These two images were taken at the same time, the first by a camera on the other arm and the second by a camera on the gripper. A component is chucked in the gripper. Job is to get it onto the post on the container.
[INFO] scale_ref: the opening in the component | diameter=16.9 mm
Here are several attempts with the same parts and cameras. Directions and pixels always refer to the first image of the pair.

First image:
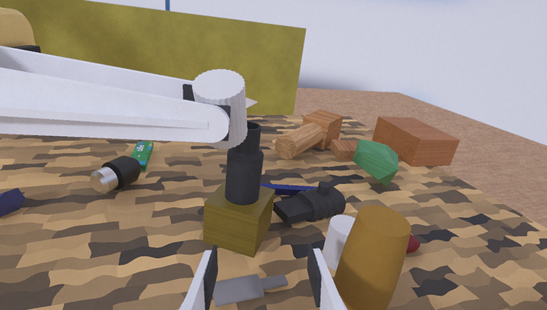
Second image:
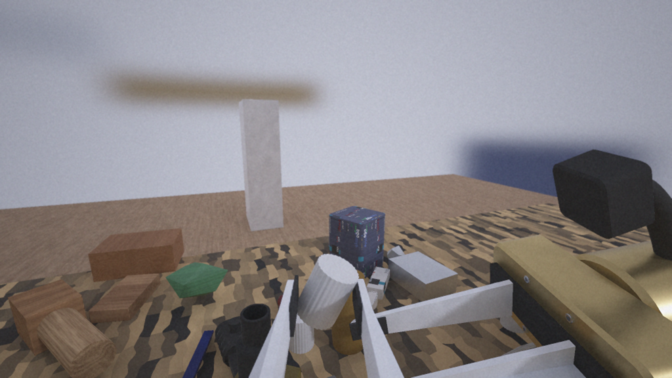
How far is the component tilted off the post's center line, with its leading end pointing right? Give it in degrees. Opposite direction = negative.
+7
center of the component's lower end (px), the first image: (225, 132)
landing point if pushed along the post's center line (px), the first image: (224, 144)

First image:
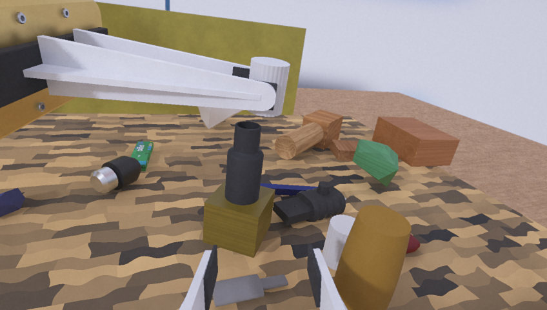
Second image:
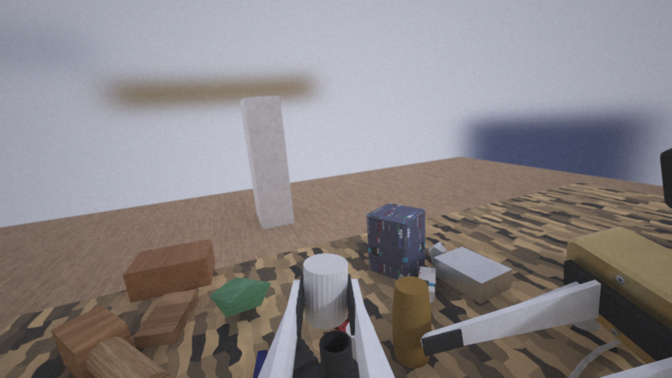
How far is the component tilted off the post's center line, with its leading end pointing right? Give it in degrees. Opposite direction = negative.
-2
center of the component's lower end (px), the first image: (263, 109)
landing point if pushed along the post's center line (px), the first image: (262, 124)

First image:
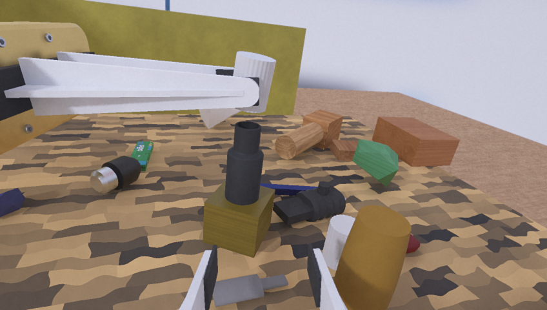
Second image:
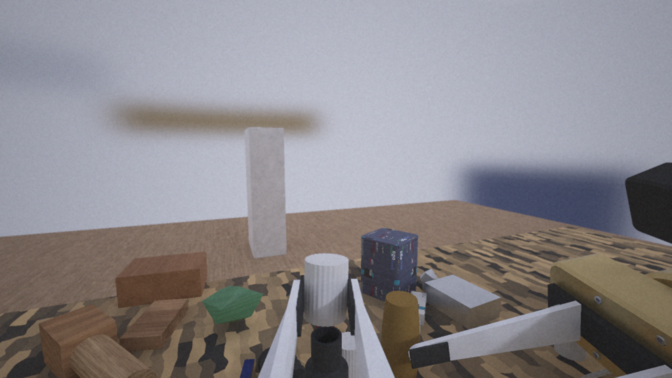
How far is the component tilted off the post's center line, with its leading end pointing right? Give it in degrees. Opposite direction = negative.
-5
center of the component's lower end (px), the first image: (247, 106)
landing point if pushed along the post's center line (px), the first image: (245, 124)
